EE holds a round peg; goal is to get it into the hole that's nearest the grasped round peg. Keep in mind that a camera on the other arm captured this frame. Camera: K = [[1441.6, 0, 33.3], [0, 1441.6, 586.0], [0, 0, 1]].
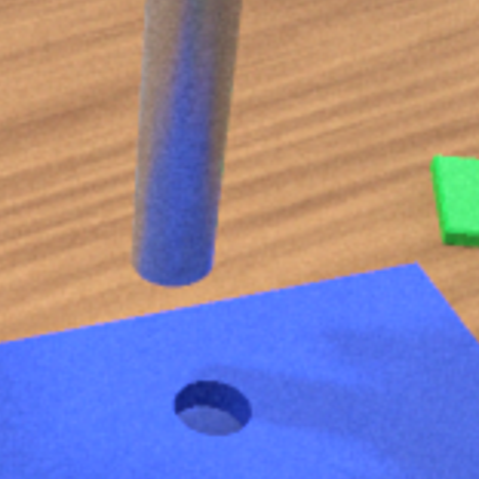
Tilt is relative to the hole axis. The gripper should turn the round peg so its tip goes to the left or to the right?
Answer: So the tip goes to the left.

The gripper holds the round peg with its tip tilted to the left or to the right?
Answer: The tip is tilted to the right.

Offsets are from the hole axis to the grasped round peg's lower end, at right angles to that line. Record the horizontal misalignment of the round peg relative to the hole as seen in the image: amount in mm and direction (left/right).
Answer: 8.8 mm left
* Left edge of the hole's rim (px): [173, 401]
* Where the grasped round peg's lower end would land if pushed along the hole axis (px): [152, 378]
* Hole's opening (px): [212, 407]

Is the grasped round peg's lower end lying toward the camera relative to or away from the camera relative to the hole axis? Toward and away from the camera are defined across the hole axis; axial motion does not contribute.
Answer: Away

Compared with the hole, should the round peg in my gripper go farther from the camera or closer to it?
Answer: It should go closer to the camera.
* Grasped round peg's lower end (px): [171, 260]
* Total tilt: 4°
